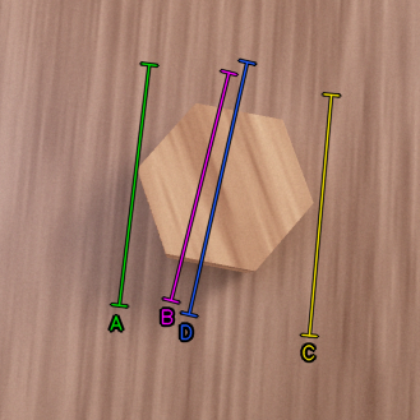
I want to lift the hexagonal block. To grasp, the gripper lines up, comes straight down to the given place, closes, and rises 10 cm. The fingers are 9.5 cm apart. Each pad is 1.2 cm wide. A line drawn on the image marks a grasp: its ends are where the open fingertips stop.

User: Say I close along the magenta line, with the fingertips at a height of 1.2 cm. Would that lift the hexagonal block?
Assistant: Yes.
